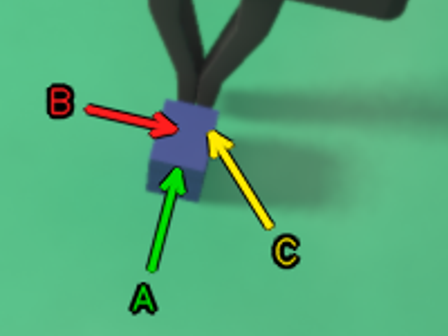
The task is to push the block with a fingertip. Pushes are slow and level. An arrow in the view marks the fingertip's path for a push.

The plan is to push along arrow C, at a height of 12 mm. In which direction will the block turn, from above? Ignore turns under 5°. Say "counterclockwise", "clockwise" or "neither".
counterclockwise
